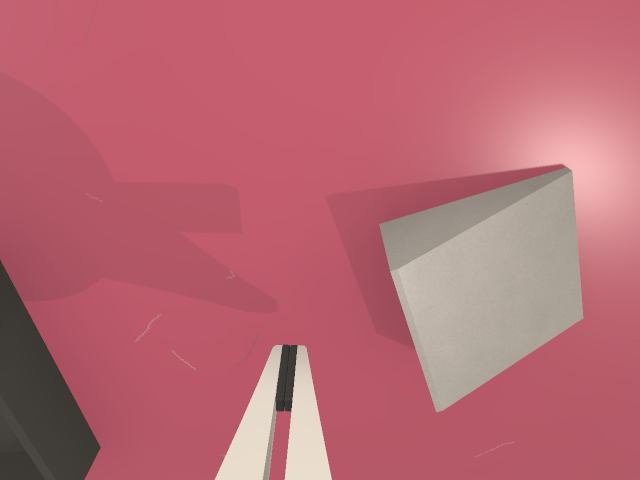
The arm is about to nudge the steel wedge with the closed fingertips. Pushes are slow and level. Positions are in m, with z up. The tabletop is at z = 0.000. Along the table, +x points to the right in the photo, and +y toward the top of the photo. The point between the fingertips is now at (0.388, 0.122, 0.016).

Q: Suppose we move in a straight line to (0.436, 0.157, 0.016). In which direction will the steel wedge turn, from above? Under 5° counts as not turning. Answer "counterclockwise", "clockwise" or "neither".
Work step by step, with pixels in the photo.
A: The push goes from (290, 350) to (452, 259).
In the photo, it goes mostly right.
The center of mass is at (469, 293). Projected to the push's height, it's at (475, 306).
The push's line passes above the center of mass.
Pushing right, above the center of mass, turns it clockwise.
Answer: clockwise

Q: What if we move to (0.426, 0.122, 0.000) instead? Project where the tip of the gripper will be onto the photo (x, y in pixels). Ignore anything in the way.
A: (399, 320)

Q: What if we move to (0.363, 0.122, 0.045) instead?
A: (186, 426)
